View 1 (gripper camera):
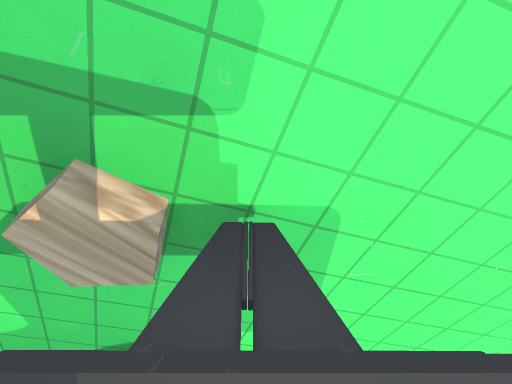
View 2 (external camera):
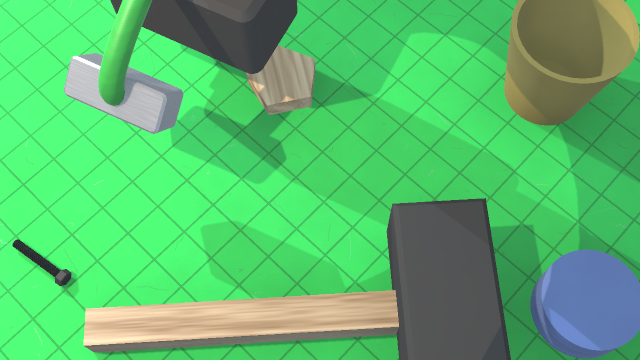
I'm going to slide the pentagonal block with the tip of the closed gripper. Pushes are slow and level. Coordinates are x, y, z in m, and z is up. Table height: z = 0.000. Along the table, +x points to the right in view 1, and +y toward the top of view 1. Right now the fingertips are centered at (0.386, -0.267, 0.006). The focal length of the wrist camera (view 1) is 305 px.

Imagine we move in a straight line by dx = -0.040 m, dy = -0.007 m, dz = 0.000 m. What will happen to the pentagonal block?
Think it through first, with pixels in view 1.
The push goes from (248, 226) to (135, 241).
In view 1, it goes mostly left.
The center of mass is at (98, 233).
The push's line passes below the center of mass.
Pushing left, below the center of mass, turns it clockwise.
Answer: It slides, and turns clockwise by about 10° (seen from above).

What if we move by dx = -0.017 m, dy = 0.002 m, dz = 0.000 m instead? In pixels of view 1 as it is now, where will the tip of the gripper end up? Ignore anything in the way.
(199, 223)

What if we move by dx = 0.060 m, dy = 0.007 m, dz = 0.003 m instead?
(435, 216)

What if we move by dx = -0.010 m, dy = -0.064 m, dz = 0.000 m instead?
(230, 320)

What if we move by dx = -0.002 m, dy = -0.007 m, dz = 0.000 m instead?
(243, 240)
